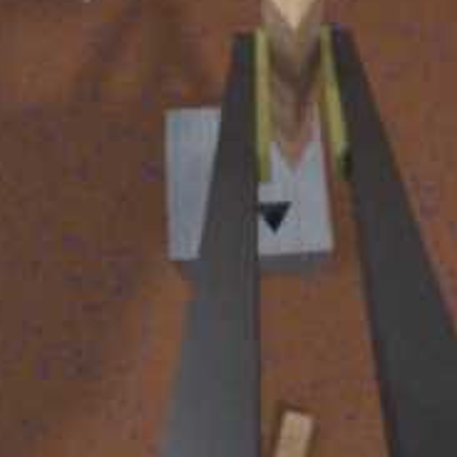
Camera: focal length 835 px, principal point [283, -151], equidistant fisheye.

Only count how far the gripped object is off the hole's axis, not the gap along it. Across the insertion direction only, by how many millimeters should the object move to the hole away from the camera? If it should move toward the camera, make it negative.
+5.6 mm
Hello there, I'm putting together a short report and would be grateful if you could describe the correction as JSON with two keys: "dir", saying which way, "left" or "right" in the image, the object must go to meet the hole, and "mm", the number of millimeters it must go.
{"dir": "left", "mm": 6.1}
